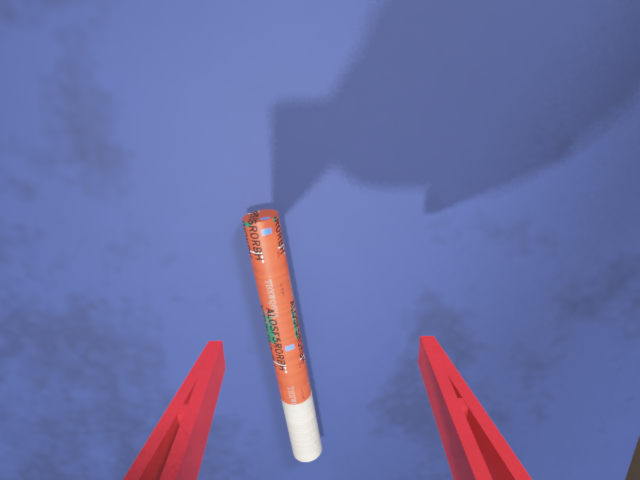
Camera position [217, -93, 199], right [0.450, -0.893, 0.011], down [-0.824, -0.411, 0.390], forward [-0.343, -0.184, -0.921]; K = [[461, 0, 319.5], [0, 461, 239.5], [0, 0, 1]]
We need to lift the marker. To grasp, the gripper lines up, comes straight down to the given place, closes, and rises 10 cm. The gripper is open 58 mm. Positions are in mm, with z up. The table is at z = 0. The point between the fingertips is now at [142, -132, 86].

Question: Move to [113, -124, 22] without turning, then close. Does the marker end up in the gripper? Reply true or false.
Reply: false

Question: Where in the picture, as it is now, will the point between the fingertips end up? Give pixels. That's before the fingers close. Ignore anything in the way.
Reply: [273, 305]

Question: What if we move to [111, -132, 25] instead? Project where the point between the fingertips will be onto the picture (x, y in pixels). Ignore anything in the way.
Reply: [287, 319]

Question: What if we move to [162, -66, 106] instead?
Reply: [89, 229]

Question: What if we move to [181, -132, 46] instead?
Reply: [370, 198]

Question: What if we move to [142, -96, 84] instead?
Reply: [208, 300]
